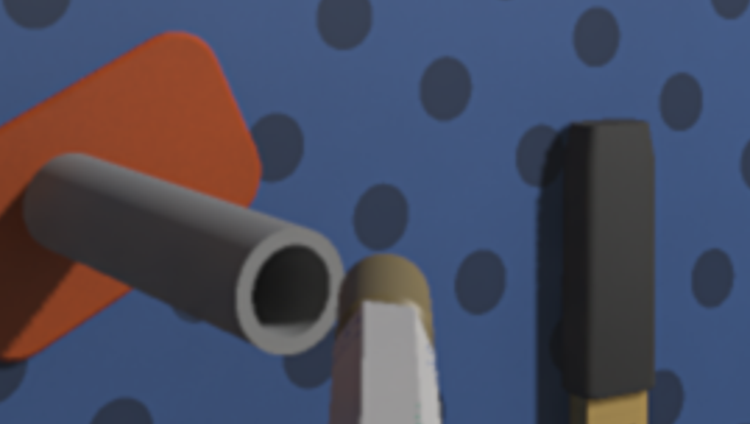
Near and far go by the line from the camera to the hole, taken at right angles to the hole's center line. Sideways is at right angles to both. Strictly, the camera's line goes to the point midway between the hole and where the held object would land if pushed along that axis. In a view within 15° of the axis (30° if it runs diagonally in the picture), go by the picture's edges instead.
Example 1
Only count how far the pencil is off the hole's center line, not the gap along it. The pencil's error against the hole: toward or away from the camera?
Toward

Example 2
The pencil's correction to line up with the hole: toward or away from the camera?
Away

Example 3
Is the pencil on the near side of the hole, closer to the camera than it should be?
Yes

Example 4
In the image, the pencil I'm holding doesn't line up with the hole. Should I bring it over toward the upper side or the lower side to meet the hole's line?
lower

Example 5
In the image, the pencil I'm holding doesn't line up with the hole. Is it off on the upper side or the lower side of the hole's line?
upper

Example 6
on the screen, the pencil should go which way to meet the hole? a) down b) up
a

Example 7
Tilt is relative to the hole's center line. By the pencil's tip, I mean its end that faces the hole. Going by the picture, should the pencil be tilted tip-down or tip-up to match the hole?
tip-down

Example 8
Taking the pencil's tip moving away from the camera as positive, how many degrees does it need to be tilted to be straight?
-28°

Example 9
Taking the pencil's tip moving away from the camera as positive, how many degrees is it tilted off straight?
28°
